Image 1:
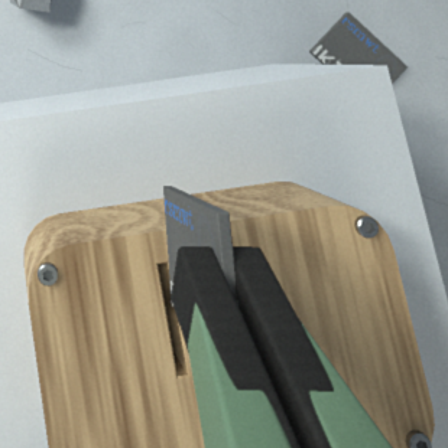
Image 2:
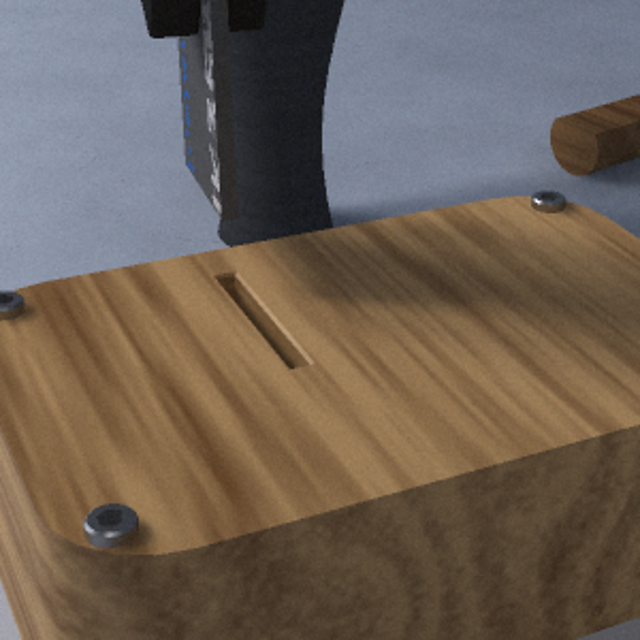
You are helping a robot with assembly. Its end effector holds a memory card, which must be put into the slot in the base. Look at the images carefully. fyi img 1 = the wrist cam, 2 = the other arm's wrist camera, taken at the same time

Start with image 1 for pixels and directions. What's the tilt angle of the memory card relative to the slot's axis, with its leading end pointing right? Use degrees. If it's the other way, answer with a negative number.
1
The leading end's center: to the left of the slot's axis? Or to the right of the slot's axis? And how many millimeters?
Left, 2.0 mm
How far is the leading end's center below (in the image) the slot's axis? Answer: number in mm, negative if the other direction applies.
-19.3
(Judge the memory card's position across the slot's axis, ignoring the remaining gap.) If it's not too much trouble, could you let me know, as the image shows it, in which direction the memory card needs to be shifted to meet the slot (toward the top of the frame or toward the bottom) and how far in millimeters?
Toward the bottom of the frame, 19.3 mm
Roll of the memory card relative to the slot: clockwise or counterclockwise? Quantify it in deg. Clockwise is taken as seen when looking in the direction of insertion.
Clockwise, 8 degrees
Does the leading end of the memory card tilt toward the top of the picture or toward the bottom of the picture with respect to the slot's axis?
Down
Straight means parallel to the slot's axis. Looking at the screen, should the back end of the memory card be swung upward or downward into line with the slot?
downward
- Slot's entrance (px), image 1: (172,319)
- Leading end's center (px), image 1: (171,243)
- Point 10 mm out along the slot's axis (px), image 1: (188,342)
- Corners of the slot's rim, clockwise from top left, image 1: (157,264), (167,263), (188,375), (177,377)
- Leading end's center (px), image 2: (210,190)
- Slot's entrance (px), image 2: (261,317)
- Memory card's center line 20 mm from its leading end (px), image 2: (202,38)
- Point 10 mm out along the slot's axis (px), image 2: (260,240)
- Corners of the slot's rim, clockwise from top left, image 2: (216,276), (234,272), (311,362), (291,367)
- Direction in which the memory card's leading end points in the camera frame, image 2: [0.02, 0.97, 0.26]
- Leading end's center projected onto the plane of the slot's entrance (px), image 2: (211,250)
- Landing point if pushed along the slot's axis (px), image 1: (160,231)
